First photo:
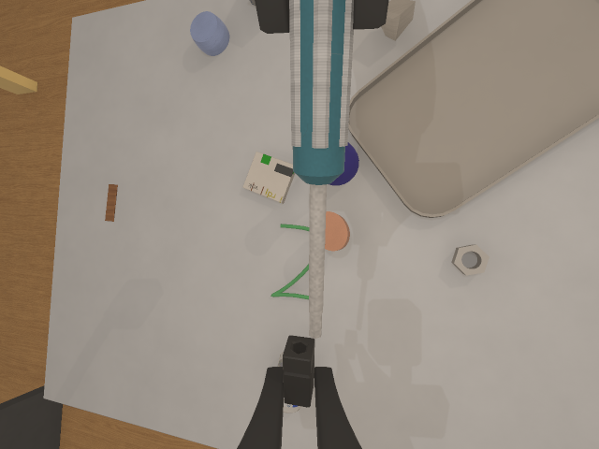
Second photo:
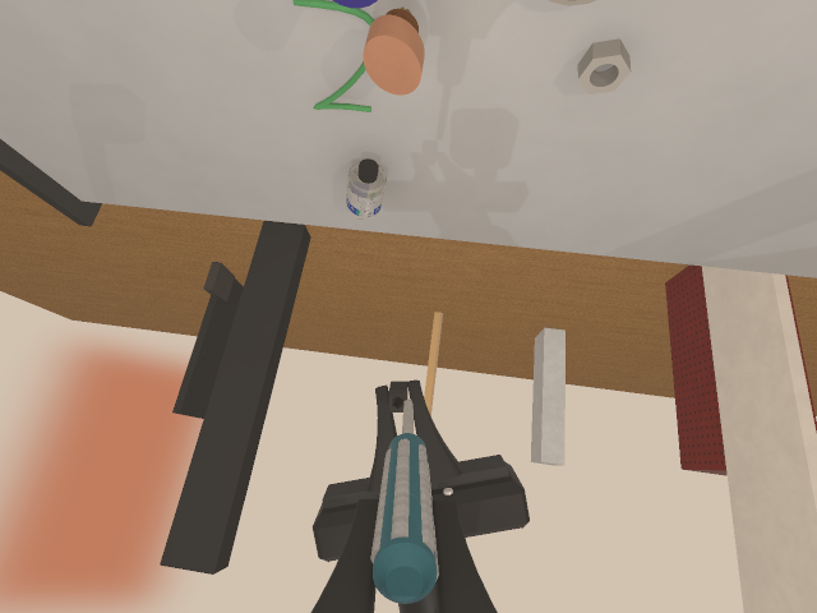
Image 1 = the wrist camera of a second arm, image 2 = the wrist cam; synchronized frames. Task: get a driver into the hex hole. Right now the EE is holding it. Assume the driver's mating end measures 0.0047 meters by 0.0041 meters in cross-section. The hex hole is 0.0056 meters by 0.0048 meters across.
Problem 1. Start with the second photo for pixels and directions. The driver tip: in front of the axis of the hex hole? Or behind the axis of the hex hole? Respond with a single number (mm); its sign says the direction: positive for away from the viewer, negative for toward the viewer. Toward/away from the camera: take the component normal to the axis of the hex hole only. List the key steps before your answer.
The second photo: tip at [408, 403], hex hole at [397, 402]
The first photo: tip at [315, 334], hex hole at [299, 346]
Let g be the gap along the axis, d the offset away from the second photo's camera, and s the offset to the right in the second photo
s ≈ 5.3 mm
In the second photo it looks -0.3 mm out along the axis: 0.3 g + 0.95 d - 0.04 s = -0.3
In the first photo it looks 3.9 mm out along the axis: 0.71 g - 0.68 d - 0.18 s = 3.9
Solving: g = 5.2 mm, d = -1.7 mm
Final answer: -1.7
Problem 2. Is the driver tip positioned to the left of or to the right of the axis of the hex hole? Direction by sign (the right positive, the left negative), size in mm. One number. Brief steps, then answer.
Tip at [408, 403], hex hole at [397, 402]
Gap along the axis ≈ 5.1 mm
Pushed straight in, it lands at [408, 400]
Its miss has a component of 10.5 px to the right
Scale that way ≈ 1.96 px/mm
Offset = 10.5 / 1.96 = 5.4 mm
Final answer: 5.4
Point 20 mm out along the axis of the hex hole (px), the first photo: [298, 299]
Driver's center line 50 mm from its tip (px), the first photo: [318, 194]
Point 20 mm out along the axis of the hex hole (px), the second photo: [396, 416]
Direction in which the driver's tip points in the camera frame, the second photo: [0.01, -0.07, 1.00]
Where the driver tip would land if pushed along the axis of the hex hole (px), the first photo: [315, 345]
